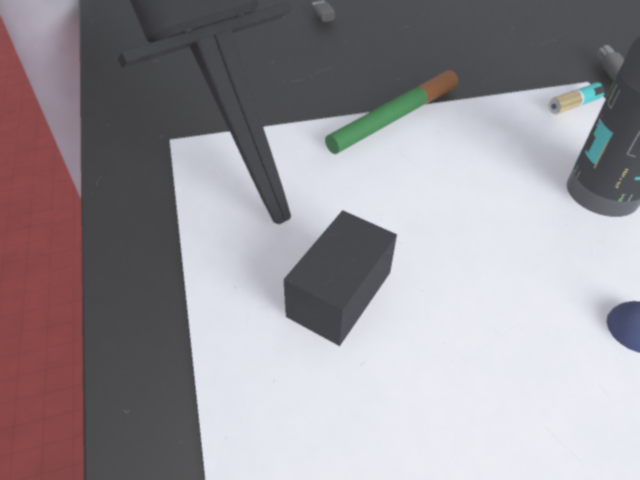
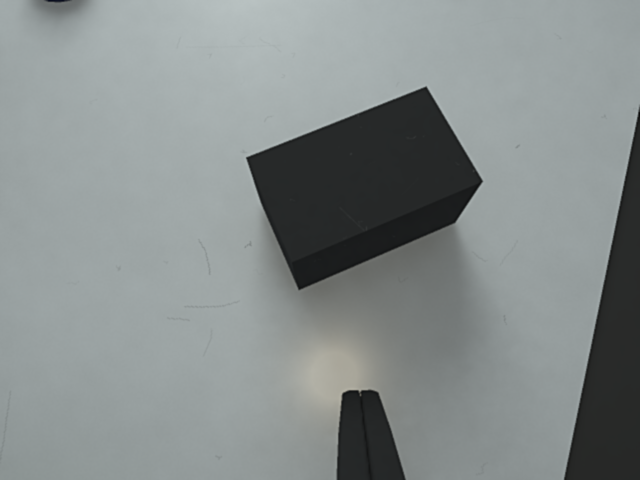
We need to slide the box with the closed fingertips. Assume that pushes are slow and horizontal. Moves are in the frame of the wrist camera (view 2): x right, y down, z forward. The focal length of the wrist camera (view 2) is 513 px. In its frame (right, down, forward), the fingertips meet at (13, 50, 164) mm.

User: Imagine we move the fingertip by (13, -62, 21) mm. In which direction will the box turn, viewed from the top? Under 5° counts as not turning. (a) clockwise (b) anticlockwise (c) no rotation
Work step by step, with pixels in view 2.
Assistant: The push goes from (359, 397) to (390, 206).
In view 2, it goes mostly up.
The center of mass is at (359, 193). Projected to the push's height, it's at (357, 206).
The push's line passes right of the center of mass.
Pushing up, right of the center of mass, turns it counterclockwise.
Answer: b
